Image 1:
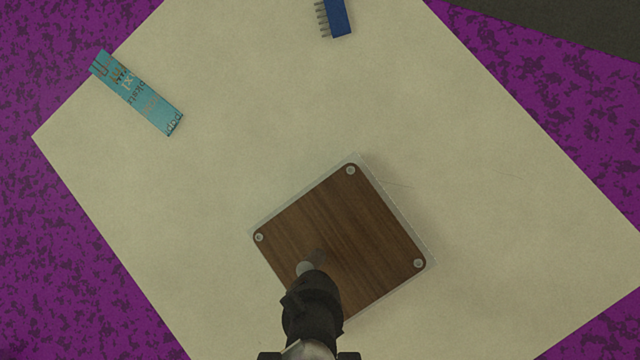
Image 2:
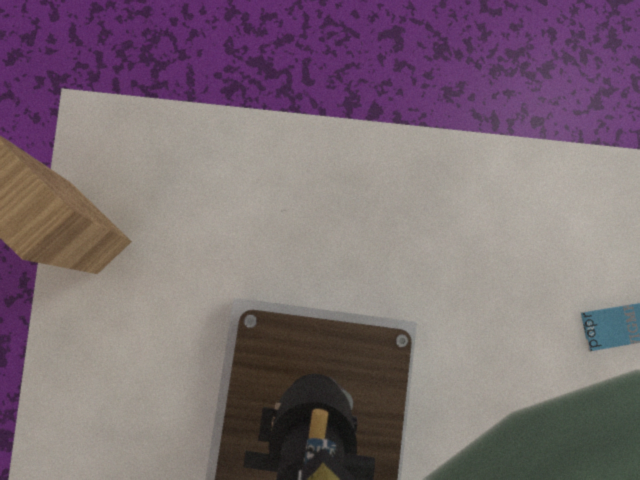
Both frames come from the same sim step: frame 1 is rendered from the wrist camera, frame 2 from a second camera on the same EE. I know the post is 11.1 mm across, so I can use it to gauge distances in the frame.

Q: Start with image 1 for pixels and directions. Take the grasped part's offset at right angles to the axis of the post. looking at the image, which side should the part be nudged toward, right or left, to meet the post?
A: left

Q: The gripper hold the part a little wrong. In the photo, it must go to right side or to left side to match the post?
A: Left side
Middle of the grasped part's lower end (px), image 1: (314,289)
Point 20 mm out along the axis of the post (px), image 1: (297,280)
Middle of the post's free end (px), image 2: (339,403)
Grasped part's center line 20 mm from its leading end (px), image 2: (313,419)
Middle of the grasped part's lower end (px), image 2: (314,401)
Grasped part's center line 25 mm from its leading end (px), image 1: (313,304)
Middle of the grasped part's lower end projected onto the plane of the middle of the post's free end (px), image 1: (315,286)

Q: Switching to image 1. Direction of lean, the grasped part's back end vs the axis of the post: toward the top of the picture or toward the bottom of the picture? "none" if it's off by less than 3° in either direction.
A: none
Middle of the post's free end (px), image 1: (305,270)
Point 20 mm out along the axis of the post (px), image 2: (348,414)

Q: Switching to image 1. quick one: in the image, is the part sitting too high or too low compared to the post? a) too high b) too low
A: b

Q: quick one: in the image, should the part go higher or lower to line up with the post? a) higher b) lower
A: a
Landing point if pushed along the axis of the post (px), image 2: (313,399)

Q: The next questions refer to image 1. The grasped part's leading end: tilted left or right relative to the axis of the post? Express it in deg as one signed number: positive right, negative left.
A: -10

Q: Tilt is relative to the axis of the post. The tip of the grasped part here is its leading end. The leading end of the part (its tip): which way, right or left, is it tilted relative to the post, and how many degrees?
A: Left, 10°
